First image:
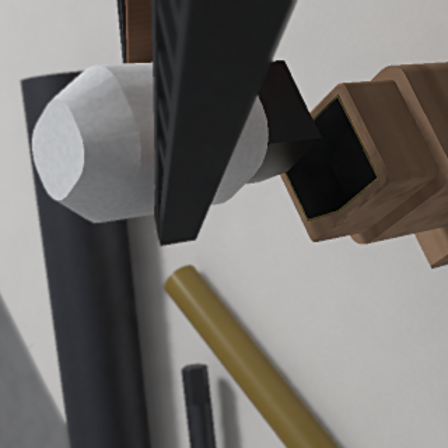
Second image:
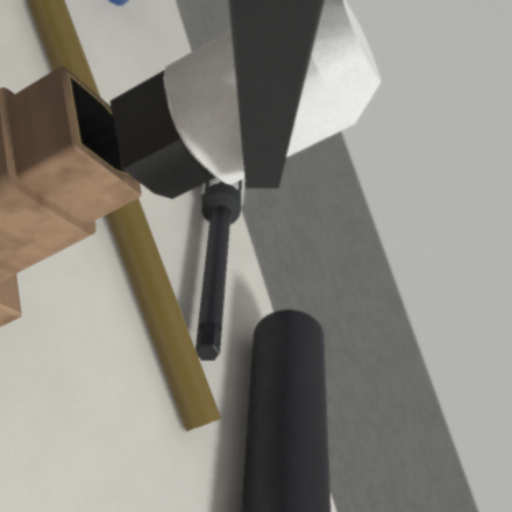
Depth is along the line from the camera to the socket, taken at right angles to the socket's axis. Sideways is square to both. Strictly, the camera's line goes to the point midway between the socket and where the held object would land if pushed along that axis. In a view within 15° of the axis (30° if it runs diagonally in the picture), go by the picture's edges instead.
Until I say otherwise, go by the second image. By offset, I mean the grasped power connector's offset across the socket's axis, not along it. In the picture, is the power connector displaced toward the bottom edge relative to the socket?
Yes
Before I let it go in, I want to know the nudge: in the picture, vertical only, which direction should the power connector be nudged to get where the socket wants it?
Up
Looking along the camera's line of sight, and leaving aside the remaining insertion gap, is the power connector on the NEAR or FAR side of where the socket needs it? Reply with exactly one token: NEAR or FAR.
NEAR
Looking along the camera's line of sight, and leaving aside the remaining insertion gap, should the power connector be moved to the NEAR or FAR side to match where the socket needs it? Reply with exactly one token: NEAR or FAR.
FAR
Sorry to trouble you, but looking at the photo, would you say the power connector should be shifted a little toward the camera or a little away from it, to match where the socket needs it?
away
